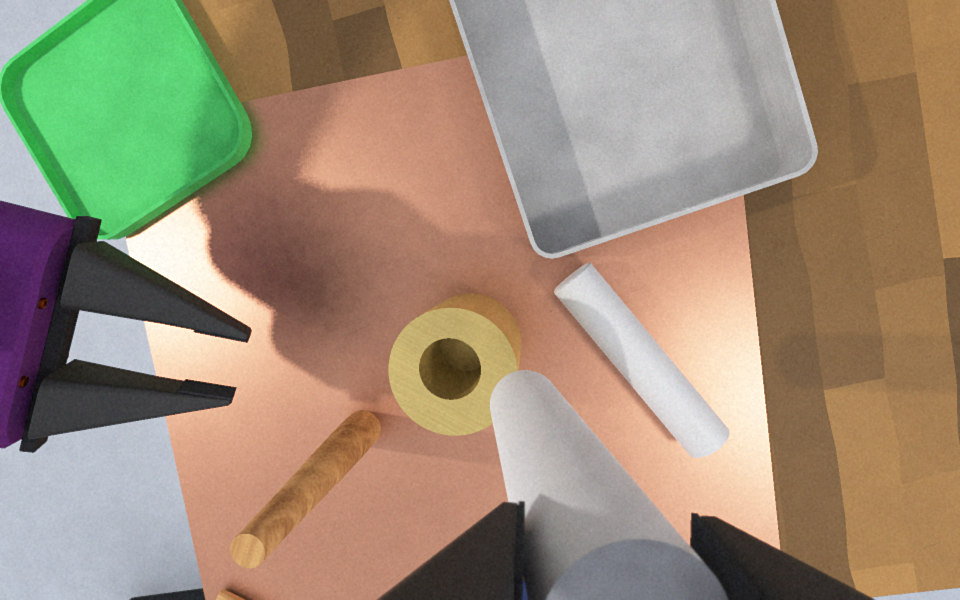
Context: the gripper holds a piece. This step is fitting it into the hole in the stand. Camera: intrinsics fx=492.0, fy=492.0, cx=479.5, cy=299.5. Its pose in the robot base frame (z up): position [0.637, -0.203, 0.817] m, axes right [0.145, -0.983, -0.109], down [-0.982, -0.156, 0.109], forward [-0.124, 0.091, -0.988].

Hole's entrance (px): (449, 369)
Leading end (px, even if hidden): (524, 404)
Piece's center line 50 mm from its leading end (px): (545, 446)
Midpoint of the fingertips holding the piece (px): (605, 555)
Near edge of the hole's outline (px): (460, 340)
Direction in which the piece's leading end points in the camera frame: [-0.03, -0.04, 1.00]
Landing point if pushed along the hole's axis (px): (526, 375)

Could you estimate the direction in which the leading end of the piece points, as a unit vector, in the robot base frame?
[-0.09, 0.13, -0.99]

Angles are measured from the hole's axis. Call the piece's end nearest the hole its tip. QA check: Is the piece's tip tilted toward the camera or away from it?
The tip is tilted 6° away from the camera.

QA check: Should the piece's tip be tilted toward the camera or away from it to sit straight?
The tip should be tilted 6° toward the camera.

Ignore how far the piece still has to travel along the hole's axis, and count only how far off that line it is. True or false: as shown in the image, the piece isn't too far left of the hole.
True

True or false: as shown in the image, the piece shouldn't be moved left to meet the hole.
False

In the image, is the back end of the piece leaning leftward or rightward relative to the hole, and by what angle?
Rightward, 6°

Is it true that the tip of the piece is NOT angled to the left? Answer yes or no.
no

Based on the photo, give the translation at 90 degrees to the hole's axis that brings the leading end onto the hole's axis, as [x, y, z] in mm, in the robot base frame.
[-3.5, 37.4, 0.0]

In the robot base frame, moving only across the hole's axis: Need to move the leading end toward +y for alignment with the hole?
Yes
